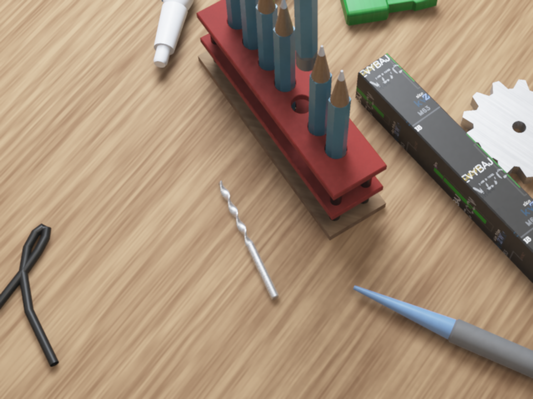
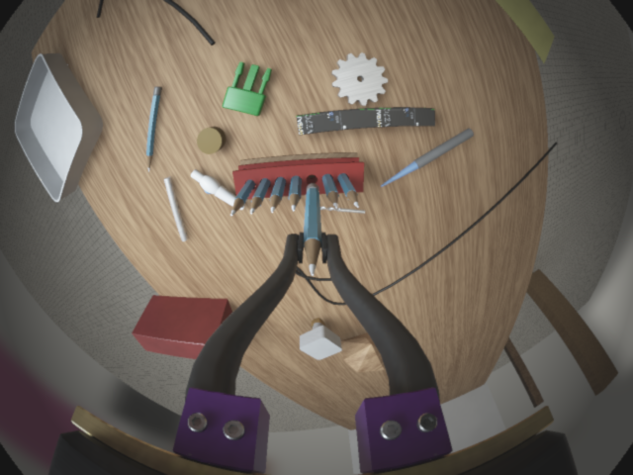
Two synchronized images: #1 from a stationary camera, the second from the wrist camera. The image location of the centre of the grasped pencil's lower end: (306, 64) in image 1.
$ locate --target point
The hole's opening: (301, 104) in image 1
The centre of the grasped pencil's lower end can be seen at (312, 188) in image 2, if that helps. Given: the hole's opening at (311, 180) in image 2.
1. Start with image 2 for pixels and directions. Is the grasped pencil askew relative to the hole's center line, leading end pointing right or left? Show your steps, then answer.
Leading end at (312, 188)
50 mm back along its center line: (312, 220)
If it were straight, that would be at (316, 220)
The difference has a component of 3.7 px left
At about 1.93 px/mm, that's 3.7 / 1.93 = 1.9 mm
Its tail end leans asin(1.9 / 50) = 2° that way, so its leading end points right
Final answer: Right

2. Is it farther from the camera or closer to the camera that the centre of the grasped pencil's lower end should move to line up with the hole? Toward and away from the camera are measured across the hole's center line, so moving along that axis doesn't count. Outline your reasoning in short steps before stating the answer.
Image 2: leading end at (312, 188), hole at (311, 180)
Image 1: leading end at (306, 64), hole at (301, 104)
Let g be the gap along the axis, d the offset away from image 2's camera, and s the offset to the right in image 2
s ≈ 0.0 mm
In image 2 it looks 6.2 mm out along the axis: 0.3 g + 0.95 d = 6.2
In image 1 it looks 15.9 mm out along the axis: 0.52 g - 0.51 d - 0.68 s = 15.9
Solving: g = 28.2 mm, d = -2.4 mm
Final answer: Farther

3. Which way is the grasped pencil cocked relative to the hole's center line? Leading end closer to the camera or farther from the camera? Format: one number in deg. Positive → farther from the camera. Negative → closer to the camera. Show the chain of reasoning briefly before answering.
If it were straight, the grasped pencil would be seen about 19° from end-on
It's seen about 19° from end-on
Its tail end leans 19 - 19 = 0°
Final answer: 0
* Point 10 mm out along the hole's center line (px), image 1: (301, 91)
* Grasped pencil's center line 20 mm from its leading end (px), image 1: (306, 33)
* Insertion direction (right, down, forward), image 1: [0.03, 0.44, 0.90]
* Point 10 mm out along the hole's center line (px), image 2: (312, 183)
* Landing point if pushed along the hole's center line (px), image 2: (311, 177)
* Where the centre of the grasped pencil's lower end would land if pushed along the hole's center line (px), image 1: (306, 101)

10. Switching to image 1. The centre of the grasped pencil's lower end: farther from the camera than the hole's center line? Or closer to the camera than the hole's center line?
Farther

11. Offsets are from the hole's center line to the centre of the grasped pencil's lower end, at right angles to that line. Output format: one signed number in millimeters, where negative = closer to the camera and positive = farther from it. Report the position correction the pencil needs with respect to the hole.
-1.4

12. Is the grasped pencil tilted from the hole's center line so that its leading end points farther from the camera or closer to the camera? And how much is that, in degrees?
2° closer
